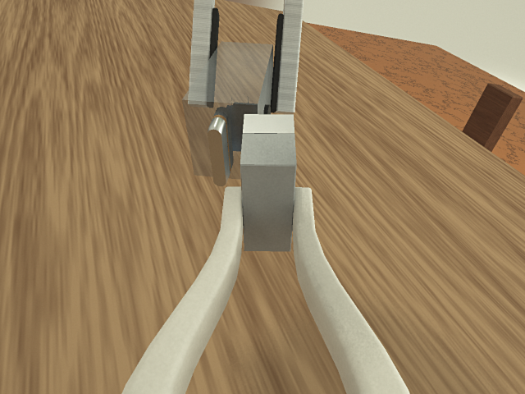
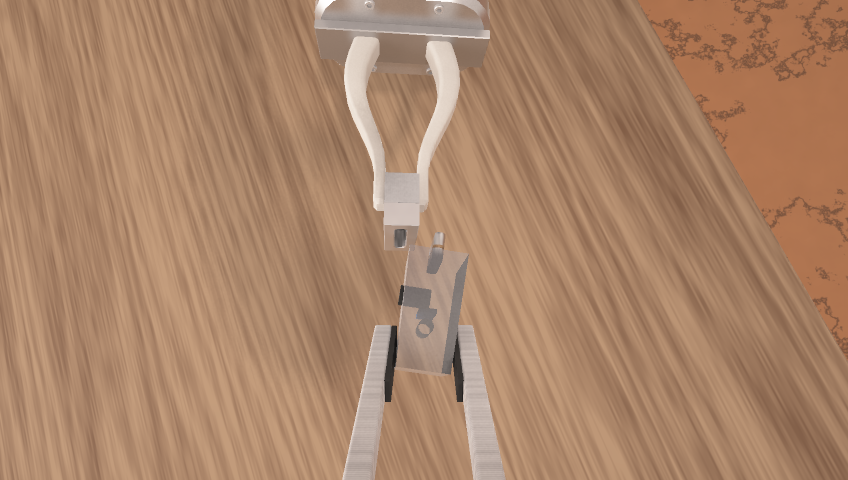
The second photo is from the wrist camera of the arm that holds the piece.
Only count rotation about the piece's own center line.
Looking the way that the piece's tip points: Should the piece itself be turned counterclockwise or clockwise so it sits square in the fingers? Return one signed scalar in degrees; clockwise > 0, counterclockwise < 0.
-6
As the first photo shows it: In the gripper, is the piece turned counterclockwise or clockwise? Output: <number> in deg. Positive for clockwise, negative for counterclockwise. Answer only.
-6
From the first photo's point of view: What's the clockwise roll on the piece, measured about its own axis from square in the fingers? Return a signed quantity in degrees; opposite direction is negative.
-6
